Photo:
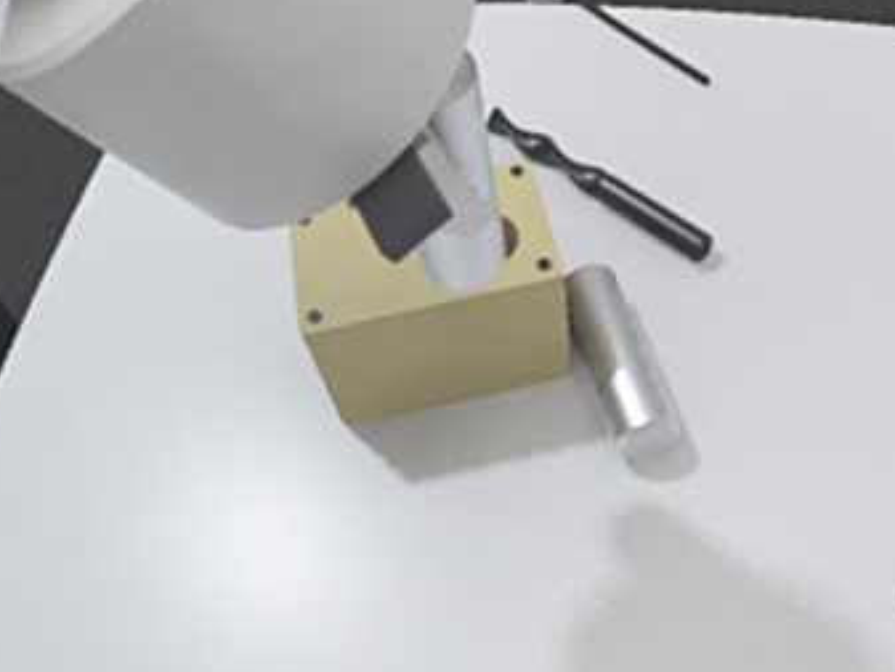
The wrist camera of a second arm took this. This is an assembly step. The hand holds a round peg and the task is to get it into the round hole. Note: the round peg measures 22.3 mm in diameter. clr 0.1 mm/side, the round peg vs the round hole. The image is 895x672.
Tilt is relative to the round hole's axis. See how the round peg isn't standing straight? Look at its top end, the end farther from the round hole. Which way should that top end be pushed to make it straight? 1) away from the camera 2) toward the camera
1
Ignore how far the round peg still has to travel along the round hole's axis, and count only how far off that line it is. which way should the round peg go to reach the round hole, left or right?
right
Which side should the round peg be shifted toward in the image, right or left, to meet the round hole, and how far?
Right, 6.6 mm
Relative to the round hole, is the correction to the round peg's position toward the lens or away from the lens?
Away from the lens
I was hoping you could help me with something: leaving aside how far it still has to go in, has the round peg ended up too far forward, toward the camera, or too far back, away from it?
forward
